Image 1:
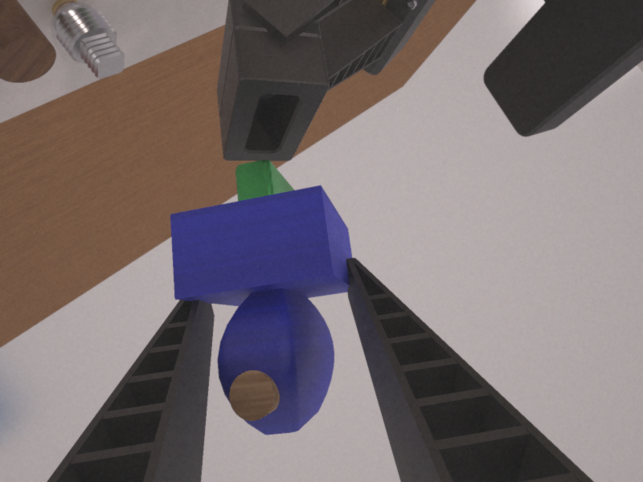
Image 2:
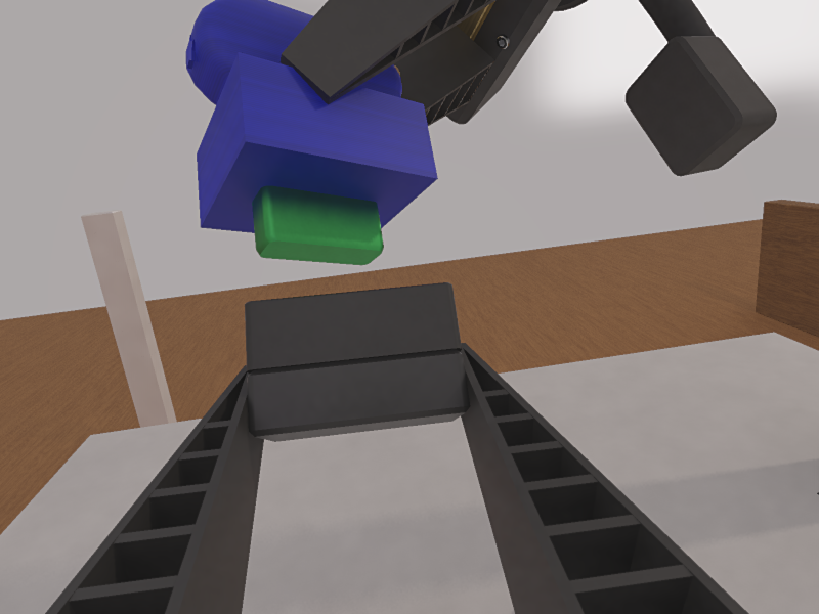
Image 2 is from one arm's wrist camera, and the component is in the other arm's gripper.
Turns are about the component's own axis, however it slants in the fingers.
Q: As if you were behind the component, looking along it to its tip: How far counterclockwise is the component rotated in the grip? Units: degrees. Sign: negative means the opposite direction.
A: 15
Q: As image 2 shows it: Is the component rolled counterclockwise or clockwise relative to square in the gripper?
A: Clockwise
